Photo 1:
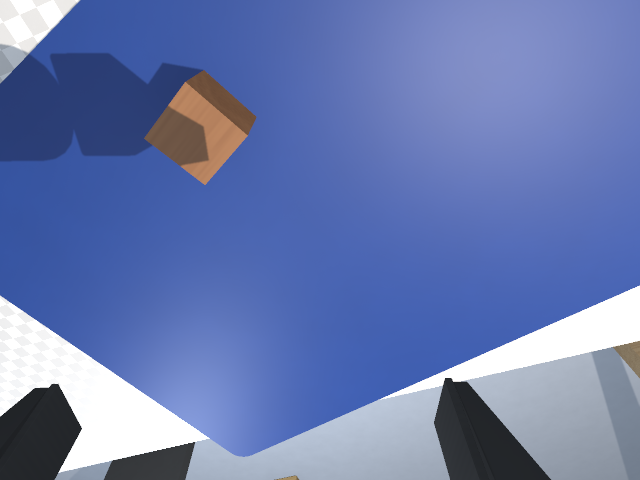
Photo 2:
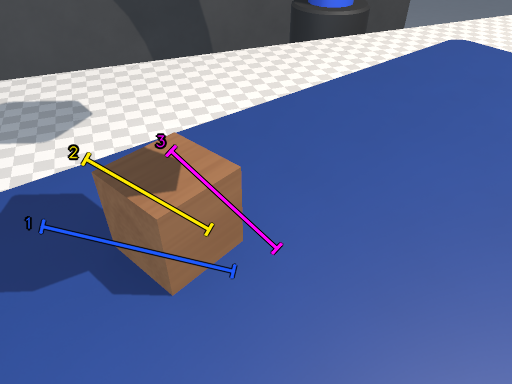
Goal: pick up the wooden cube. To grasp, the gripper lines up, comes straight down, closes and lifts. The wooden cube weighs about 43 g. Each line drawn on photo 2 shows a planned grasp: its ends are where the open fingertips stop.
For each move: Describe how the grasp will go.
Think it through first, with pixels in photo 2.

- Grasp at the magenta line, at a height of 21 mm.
Open fingertips: (171, 151) and (276, 248)
Way in: clear.
The fingers overlap it by 20 mm from their tips.
Width at the pads: 42 mm
Once gripped, the pads press on it head-on.
Weight: about 43 g
Center of mass: (173, 209), 19 mm horizontally from the middle of where it's gripped
The pads can hold that.
Answer: It's held firmly, and lifts cleanly.
